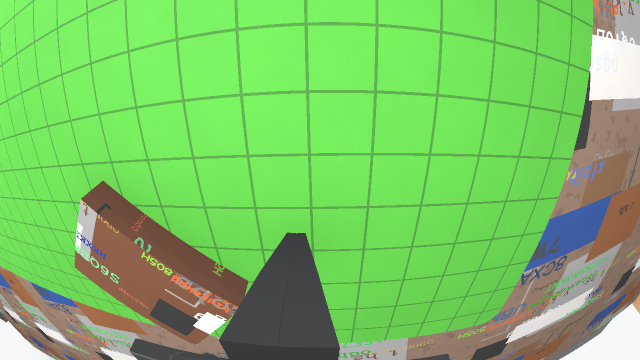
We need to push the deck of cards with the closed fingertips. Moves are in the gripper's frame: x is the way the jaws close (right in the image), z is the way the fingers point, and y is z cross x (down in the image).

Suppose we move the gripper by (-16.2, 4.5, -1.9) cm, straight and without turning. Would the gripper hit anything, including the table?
Yes
